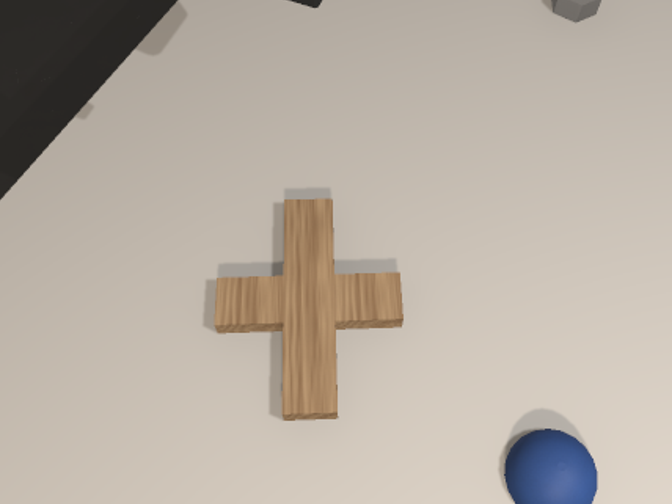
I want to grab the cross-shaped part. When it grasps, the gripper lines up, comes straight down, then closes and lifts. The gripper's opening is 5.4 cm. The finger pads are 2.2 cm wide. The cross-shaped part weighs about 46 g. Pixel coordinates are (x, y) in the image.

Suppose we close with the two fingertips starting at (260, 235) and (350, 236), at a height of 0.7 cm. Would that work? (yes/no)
yes
